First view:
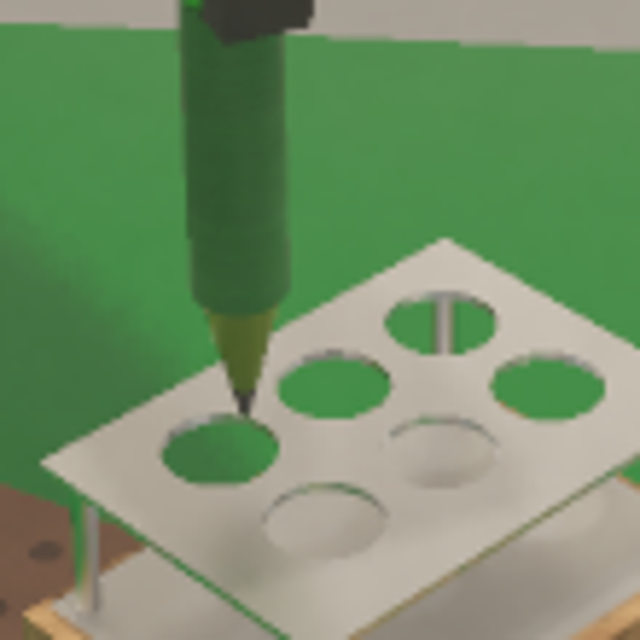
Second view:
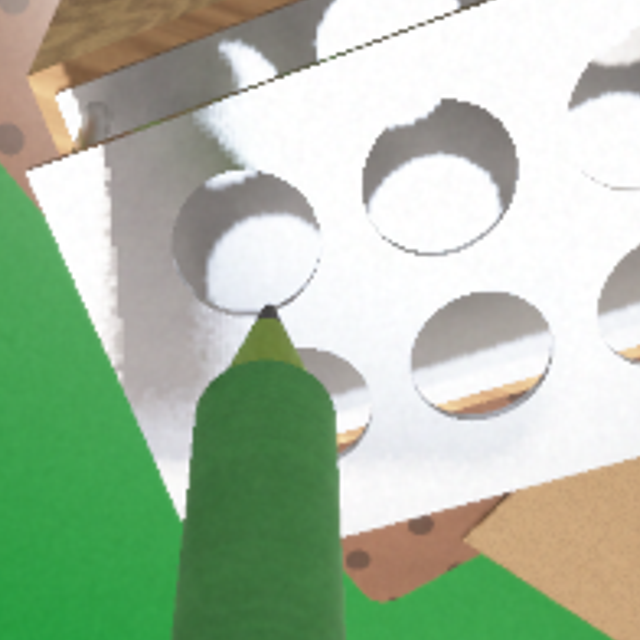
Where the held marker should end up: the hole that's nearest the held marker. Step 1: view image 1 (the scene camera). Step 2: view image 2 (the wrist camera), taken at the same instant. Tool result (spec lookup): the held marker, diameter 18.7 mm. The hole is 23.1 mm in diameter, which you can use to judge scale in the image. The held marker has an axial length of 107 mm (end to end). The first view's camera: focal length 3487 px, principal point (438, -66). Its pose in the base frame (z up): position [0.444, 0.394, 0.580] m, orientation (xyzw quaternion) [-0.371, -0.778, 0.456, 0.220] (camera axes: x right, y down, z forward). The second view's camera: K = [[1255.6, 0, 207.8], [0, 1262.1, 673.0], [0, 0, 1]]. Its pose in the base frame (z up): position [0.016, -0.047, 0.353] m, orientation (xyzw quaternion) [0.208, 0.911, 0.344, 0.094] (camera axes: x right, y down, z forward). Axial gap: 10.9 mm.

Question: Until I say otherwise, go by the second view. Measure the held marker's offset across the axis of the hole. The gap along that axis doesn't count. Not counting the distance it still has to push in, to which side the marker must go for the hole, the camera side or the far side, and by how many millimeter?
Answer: To the camera side, 5.1 mm.
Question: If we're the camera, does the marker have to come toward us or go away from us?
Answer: toward us
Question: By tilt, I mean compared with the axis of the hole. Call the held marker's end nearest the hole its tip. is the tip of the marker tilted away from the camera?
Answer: no
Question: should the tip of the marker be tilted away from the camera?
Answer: yes
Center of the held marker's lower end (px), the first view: (245, 414)
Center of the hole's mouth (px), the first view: (219, 449)
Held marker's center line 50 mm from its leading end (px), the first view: (237, 201)
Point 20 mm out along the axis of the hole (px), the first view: (217, 365)
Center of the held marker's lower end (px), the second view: (269, 309)
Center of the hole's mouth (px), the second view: (246, 246)
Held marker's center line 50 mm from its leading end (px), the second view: (262, 512)
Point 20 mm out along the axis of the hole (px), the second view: (245, 305)
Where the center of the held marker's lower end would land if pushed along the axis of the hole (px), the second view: (268, 277)
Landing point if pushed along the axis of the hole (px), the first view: (246, 459)
